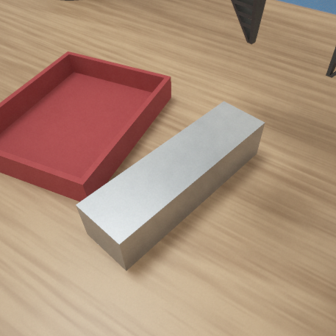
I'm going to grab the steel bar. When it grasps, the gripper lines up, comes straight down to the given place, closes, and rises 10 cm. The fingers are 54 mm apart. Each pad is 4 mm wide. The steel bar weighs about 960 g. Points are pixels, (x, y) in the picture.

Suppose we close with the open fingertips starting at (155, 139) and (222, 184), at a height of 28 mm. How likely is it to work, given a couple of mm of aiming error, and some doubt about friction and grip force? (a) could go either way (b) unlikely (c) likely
a
